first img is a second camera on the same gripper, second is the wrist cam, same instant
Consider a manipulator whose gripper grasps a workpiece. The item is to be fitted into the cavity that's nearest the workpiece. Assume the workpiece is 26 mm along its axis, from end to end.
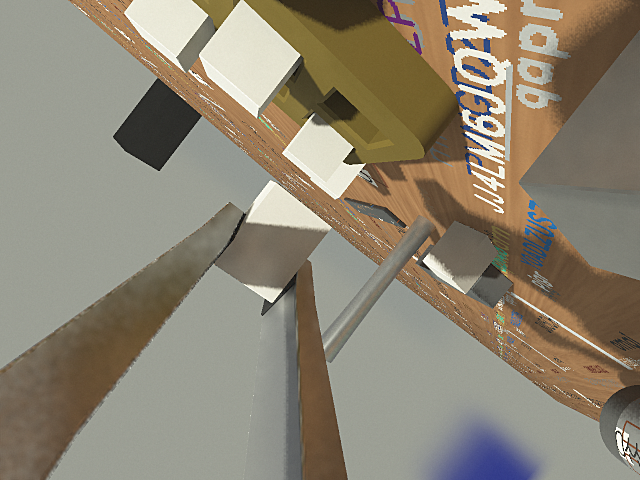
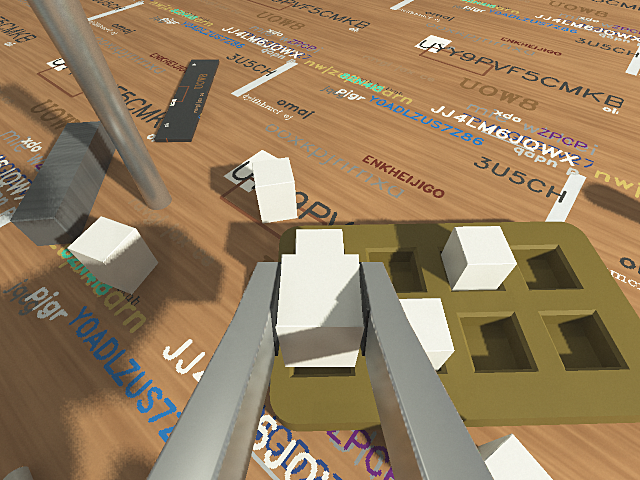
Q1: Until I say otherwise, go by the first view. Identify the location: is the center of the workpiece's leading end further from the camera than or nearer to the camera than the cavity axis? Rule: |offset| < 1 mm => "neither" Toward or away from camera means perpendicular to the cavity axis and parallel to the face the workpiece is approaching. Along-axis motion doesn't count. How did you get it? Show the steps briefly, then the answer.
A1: The first view: leading end at [299, 201], cavity at [352, 122]
The second view: leading end at [320, 333], cavity at [321, 344]
Let g be the gap along the axis, d the offset away from the first view's camera, and s the offset to the right in the first view
s ≈ 2.0 mm
In the first view it looks 25.3 mm out along the axis: 0.96 g + 0.29 d = 25.3
In the second view it looks 2.8 mm out along the axis: 0.36 g + 0.92 d - 0.18 s = 2.8
Solving: g = 28.7 mm, d = -7.8 mm
Answer: Nearer
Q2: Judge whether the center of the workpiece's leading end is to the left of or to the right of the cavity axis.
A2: Right
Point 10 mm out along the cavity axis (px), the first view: [332, 149]
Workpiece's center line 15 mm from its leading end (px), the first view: [267, 243]
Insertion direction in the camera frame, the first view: [0.62, -0.79, -0.02]
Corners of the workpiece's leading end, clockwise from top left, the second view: [289, 304], [350, 304], [354, 367], [285, 367]
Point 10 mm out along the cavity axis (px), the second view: [321, 333]
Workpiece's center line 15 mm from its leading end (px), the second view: [320, 309]
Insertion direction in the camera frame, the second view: [0.00, 0.62, 0.79]
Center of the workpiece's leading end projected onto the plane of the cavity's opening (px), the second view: [320, 366]
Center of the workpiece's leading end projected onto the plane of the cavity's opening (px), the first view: [363, 120]
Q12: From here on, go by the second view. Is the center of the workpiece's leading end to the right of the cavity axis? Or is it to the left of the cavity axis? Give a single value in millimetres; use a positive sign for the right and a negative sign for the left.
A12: -0.5
